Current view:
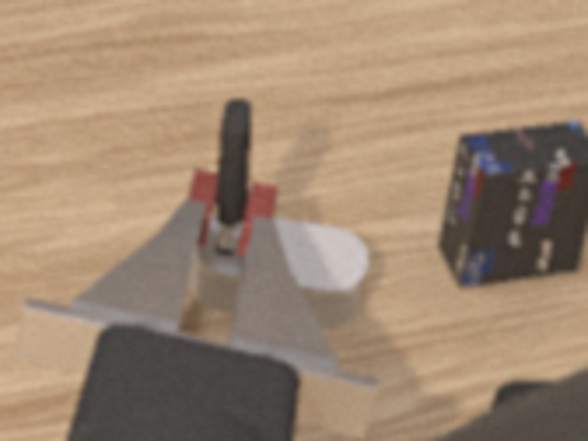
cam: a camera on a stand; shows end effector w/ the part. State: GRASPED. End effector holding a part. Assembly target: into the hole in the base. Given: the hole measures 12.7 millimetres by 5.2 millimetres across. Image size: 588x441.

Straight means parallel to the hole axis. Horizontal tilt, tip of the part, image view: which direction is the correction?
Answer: Left
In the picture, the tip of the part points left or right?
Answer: right
